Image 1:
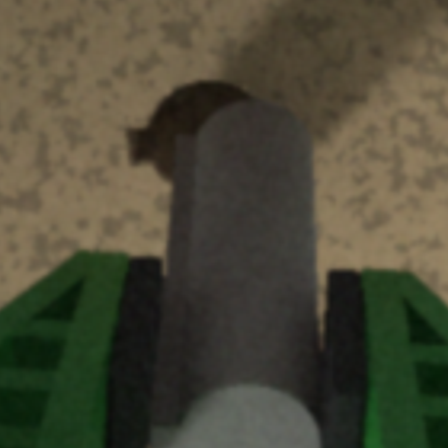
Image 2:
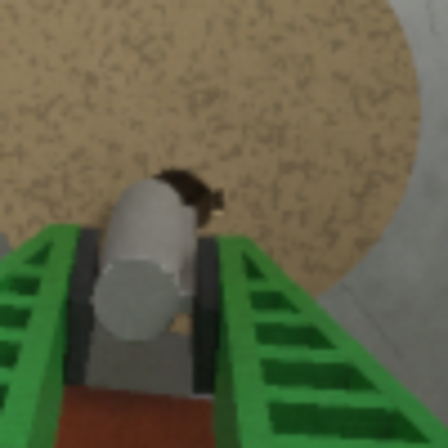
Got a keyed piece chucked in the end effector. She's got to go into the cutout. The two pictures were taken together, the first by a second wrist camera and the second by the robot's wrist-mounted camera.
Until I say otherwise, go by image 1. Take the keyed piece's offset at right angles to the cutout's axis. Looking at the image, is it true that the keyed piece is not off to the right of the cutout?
No
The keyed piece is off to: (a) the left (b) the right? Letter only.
b
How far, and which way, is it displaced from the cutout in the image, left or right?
3.6 mm right
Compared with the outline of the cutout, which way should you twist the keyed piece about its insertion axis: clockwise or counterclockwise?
Twist it counterclockwise.
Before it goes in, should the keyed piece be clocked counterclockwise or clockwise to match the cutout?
counterclockwise
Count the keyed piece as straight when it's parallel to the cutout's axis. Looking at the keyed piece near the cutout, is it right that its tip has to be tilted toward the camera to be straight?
No
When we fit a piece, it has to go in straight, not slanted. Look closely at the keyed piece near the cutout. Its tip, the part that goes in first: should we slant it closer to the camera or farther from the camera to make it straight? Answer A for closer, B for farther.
B
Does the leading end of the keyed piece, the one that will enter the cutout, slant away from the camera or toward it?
toward
